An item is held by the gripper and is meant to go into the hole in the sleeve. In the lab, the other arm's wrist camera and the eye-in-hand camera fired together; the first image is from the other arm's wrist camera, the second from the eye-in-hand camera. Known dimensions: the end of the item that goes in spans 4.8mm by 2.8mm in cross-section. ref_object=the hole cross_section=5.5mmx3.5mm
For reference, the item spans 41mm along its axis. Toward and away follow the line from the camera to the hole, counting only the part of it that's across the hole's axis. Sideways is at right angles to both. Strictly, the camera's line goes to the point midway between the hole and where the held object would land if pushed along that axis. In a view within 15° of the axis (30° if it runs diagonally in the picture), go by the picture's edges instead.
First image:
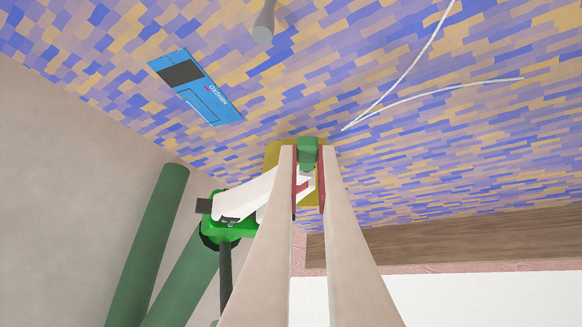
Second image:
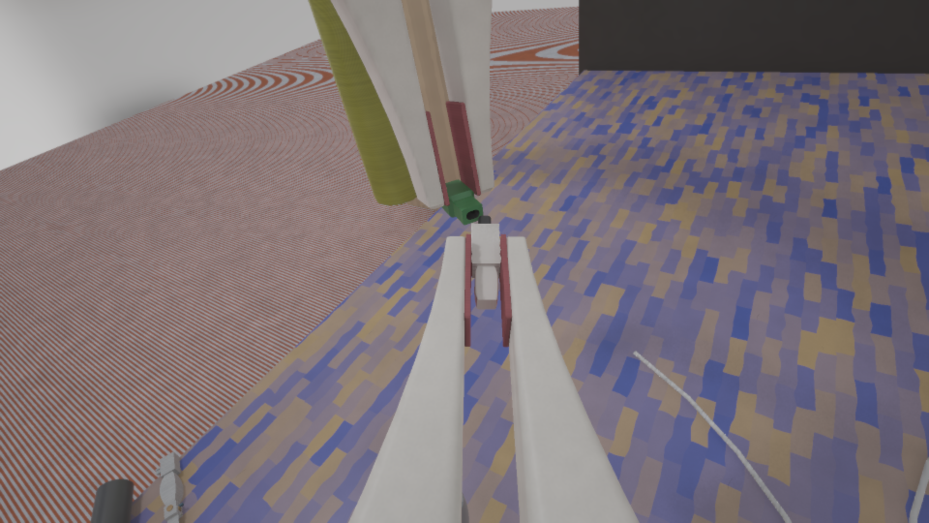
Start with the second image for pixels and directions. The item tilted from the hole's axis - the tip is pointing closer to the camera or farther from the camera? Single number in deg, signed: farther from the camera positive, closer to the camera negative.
7

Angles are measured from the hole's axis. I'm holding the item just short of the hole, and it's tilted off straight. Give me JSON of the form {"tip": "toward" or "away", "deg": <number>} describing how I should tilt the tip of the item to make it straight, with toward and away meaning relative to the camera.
{"tip": "toward", "deg": 7}

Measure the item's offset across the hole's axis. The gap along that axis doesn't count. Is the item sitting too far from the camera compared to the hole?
Yes

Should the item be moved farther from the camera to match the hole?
No

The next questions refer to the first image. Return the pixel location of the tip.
(311, 166)

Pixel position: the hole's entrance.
(306, 166)

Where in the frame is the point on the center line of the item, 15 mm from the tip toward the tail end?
(300, 174)

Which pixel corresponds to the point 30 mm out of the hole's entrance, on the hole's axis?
(305, 190)

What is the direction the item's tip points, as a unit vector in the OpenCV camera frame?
[0.42, -0.35, -0.84]

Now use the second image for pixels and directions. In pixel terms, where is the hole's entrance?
(472, 214)

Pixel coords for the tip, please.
(484, 218)

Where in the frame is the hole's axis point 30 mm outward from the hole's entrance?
(513, 253)

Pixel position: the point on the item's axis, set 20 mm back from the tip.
(485, 256)

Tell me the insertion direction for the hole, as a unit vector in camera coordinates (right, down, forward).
[-0.41, -0.49, 0.77]

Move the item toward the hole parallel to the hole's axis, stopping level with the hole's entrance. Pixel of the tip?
(481, 215)

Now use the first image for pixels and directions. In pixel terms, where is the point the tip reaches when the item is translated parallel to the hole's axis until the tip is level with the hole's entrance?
(312, 164)

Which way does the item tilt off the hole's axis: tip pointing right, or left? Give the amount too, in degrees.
27° right

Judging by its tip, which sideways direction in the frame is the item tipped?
Right
